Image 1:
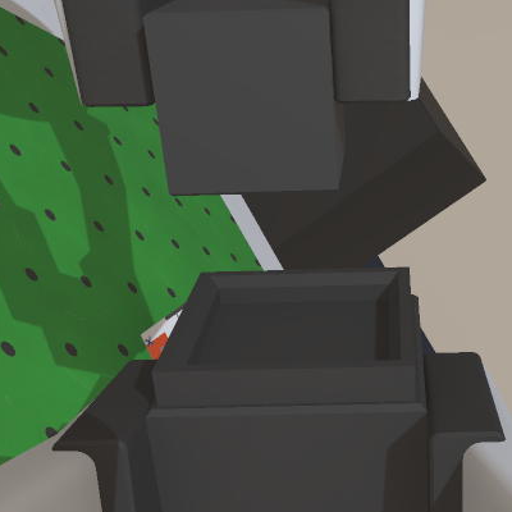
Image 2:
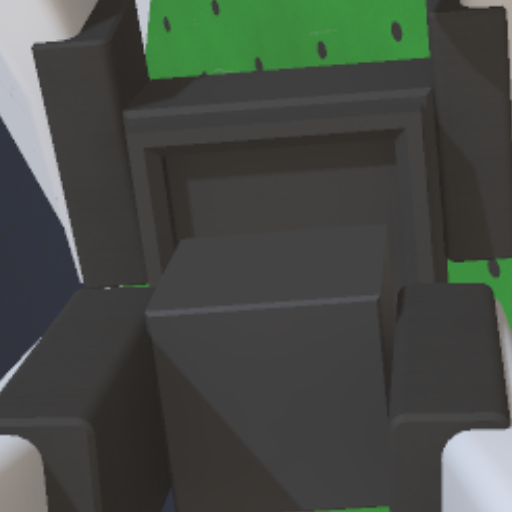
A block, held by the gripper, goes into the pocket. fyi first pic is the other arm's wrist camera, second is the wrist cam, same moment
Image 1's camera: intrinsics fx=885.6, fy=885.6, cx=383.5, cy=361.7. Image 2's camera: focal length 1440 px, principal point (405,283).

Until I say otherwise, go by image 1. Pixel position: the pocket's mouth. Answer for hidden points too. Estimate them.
(295,313)

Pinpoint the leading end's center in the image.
(264,171)

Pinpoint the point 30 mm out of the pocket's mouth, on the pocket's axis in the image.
(279,118)

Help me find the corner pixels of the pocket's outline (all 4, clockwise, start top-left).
(217,279), (388,275), (389,354), (182,359)

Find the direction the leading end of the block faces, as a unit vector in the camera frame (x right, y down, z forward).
[0.03, 0.89, 0.46]

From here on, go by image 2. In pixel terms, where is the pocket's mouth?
(288,262)

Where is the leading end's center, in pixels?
(294,325)

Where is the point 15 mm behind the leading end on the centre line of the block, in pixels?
(282,380)

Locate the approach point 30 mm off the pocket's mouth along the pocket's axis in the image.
(263,354)

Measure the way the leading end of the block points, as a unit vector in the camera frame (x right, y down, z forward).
[0.01, -0.34, 0.94]

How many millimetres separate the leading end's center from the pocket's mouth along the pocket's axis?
22.5 mm

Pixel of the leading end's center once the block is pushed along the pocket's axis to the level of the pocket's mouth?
(310,260)

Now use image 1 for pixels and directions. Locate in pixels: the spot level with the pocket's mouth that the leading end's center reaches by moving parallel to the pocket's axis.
(277,314)

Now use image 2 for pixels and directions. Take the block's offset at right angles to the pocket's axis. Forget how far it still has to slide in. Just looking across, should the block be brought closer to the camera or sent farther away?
farther away

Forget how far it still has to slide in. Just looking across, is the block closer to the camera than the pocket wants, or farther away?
closer

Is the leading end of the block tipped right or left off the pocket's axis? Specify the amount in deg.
0.3 degrees left

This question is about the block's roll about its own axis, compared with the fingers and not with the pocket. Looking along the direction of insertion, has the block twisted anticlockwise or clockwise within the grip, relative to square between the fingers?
anticlockwise
